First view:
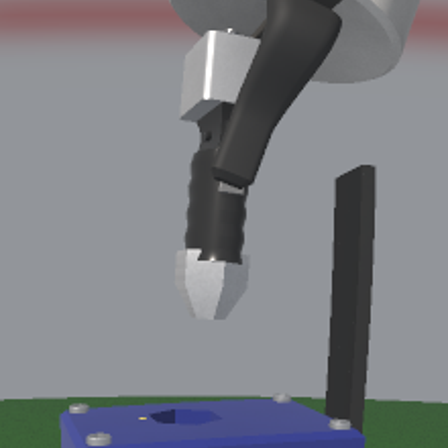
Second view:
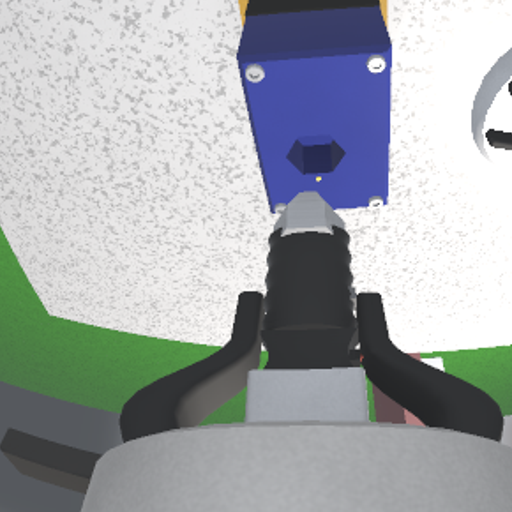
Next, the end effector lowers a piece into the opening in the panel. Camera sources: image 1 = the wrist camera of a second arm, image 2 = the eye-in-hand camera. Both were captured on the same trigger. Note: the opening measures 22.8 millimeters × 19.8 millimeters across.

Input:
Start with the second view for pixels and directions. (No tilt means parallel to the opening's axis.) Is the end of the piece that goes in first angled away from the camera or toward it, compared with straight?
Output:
away
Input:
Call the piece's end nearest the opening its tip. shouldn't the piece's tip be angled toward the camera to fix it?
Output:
yes
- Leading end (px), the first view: (207, 318)
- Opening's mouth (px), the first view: (185, 416)
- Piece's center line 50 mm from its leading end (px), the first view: (220, 153)
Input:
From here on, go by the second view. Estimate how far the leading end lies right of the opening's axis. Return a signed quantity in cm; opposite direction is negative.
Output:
-0.3
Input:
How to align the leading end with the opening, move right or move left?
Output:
Right
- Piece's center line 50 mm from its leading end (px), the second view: (309, 341)
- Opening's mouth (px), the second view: (315, 155)
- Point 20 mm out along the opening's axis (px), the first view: (185, 349)
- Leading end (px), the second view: (309, 201)
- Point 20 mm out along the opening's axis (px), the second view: (317, 195)
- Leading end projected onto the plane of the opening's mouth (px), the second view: (307, 141)
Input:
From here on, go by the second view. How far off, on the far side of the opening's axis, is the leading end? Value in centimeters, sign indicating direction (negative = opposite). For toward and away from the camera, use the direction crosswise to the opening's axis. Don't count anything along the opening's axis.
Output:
-0.7
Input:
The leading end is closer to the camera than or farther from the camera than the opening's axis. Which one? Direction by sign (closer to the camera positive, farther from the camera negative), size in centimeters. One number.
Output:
0.7
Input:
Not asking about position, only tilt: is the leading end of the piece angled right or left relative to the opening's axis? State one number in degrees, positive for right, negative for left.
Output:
1.3
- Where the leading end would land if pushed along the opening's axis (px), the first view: (206, 413)
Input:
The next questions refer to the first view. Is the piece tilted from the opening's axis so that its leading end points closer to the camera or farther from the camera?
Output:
Closer
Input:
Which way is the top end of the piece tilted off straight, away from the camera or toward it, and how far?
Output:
Away from the camera, 2.2 degrees
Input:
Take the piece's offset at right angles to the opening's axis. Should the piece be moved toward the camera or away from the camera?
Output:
toward the camera
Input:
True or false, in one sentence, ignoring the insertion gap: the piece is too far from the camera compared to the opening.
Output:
True, it is too far from the camera.
